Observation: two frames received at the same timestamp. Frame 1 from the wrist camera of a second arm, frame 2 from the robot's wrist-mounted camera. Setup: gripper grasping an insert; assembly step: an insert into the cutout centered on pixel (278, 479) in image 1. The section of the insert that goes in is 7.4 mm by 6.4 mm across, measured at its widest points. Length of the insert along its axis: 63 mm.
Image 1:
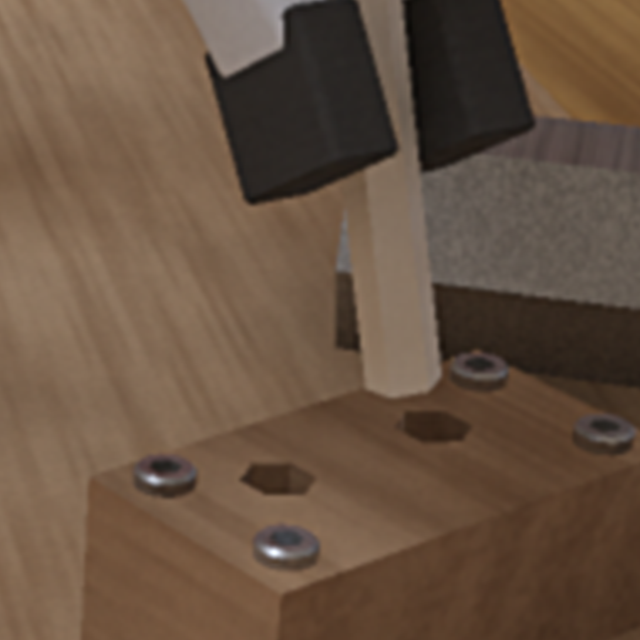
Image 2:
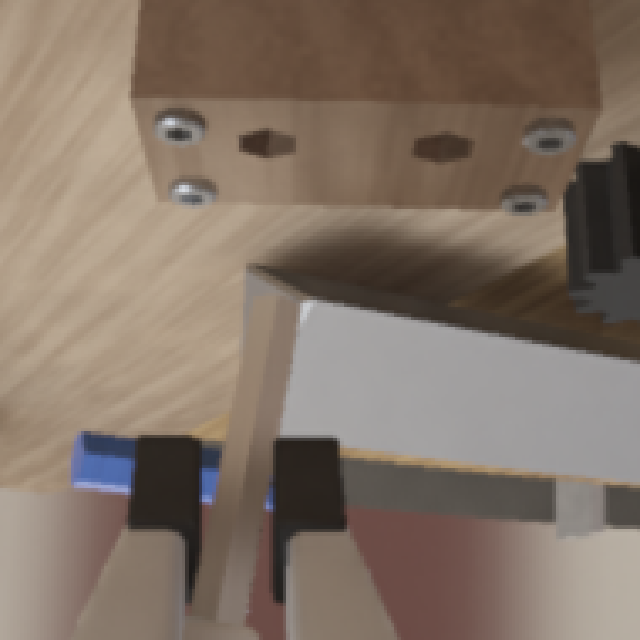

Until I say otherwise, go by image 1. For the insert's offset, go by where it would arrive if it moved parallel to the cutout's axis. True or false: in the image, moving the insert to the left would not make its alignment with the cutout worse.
True
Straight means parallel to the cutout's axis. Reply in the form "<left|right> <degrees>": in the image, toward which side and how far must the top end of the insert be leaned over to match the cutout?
right 11
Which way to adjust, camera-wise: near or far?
Far.
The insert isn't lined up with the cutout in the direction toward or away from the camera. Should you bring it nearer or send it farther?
Farther
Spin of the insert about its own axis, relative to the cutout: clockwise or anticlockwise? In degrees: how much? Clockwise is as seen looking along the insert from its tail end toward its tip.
Clockwise, 3 degrees
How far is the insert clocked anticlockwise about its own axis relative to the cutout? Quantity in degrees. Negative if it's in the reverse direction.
-3
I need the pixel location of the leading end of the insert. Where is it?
(403,382)
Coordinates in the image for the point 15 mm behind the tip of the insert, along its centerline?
(387,237)
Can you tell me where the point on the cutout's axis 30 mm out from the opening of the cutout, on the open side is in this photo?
(300,206)
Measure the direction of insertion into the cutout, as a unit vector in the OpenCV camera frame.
[-0.03, 0.89, 0.46]
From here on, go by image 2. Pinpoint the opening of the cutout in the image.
(267,144)
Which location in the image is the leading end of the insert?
(277,307)
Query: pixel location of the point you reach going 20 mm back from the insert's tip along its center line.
(250,447)
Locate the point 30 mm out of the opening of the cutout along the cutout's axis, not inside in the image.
(257,375)
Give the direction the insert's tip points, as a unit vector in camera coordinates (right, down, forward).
[0.19, -0.84, 0.51]
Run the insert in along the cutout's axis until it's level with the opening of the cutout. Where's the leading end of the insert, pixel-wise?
(281,194)
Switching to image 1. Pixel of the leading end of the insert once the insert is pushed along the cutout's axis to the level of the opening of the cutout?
(388,531)
